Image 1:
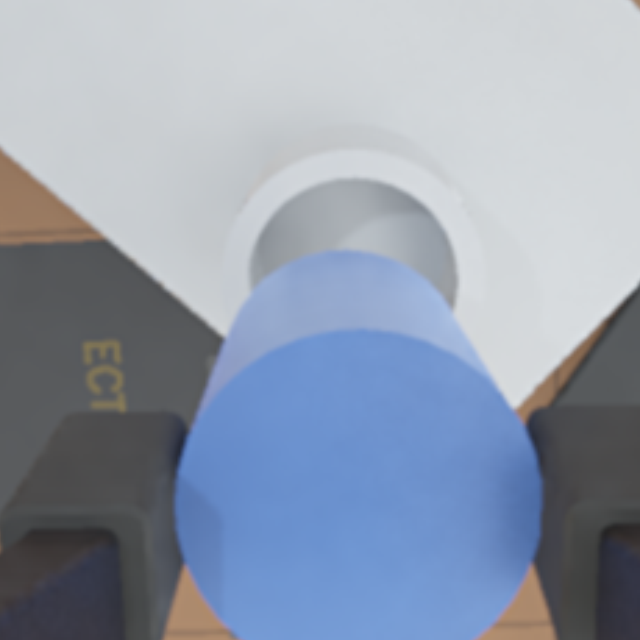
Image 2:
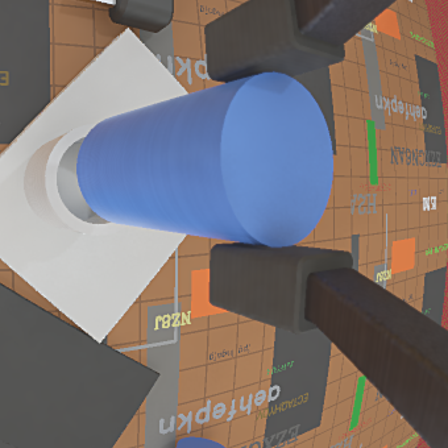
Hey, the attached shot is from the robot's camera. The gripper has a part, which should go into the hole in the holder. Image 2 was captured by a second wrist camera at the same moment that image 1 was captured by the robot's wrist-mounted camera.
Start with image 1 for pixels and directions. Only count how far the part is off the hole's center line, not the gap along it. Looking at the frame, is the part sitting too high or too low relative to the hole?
Too low
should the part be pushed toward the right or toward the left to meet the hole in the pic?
toward the right
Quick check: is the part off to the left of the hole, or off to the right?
It's off to the left.
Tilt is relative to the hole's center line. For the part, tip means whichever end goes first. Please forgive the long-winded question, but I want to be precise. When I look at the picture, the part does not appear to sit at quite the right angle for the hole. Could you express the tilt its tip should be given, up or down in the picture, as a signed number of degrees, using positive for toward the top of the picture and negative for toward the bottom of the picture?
+5°
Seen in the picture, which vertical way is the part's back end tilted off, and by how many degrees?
Up, 5°
